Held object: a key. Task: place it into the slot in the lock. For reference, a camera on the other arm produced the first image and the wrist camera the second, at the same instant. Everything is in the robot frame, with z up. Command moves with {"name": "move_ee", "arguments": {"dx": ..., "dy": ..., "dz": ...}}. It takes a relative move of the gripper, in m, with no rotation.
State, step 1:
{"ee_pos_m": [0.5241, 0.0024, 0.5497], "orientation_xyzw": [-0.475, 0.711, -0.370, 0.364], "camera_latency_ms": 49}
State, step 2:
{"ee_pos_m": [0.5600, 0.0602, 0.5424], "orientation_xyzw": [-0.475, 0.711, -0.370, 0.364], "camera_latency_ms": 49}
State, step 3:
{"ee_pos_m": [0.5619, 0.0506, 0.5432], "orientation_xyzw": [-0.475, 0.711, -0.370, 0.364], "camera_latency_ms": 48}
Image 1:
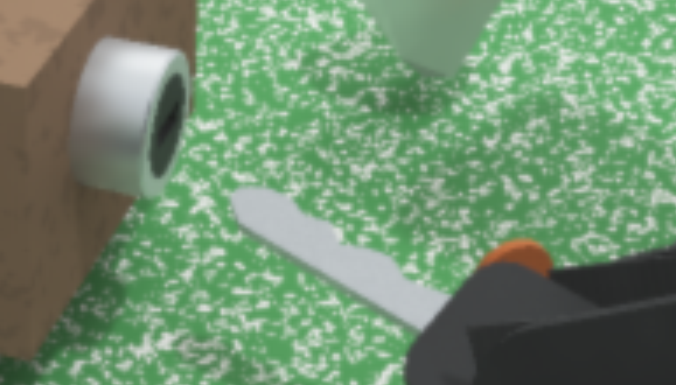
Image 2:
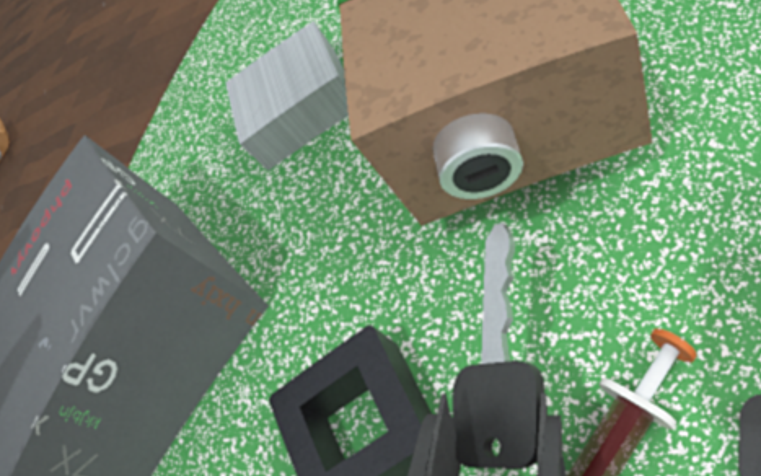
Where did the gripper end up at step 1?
[0.5241, 0.0024, 0.5497]
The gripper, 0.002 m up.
{"name": "move_ee", "arguments": {"dx": 0.0000, "dy": 0.0000, "dz": 0.0020}}
